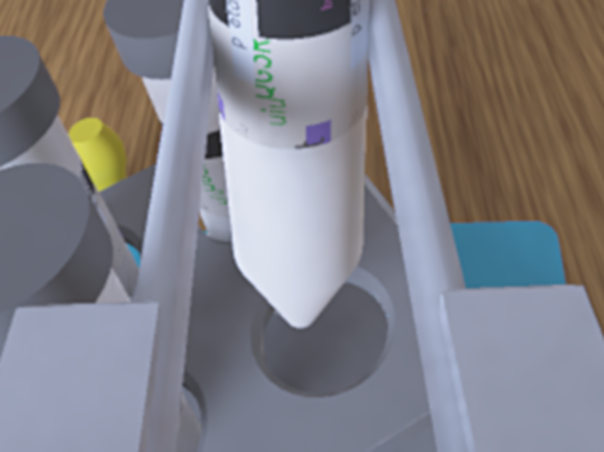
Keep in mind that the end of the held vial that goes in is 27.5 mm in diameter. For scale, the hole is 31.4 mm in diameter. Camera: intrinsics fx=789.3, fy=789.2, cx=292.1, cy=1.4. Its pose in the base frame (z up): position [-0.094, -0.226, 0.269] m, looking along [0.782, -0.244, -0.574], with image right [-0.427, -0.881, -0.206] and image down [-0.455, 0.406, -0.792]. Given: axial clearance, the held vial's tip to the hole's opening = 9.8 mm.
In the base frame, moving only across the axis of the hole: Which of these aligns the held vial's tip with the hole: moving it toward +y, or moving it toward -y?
-y

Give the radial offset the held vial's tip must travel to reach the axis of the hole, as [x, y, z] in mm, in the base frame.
[1.3, -4.2, 0.0]

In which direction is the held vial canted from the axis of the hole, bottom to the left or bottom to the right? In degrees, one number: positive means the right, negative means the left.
-11

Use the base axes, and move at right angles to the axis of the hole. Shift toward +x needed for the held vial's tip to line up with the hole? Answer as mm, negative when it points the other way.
+1.3

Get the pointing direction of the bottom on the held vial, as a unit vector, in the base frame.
[0.03, 0.18, -0.98]

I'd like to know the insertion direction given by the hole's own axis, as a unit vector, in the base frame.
[0.00, 0.00, -1.00]

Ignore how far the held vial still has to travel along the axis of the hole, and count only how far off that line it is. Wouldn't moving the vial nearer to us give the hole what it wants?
No

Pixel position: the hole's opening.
[321, 324]

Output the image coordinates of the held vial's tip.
[300, 314]

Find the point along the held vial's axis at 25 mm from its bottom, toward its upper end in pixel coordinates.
[297, 240]

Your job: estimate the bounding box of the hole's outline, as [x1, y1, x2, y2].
[258, 267, 386, 388]

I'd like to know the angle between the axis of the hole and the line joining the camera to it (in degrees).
33

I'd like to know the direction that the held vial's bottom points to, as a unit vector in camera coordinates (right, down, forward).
[0.03, 0.84, 0.54]

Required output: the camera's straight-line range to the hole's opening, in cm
20.5 cm

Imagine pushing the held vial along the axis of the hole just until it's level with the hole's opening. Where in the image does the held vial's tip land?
[308, 337]

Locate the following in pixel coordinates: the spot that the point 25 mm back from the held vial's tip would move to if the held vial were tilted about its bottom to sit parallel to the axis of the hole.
[277, 247]

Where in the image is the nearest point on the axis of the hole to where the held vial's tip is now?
[314, 300]

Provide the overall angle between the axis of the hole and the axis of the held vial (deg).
11
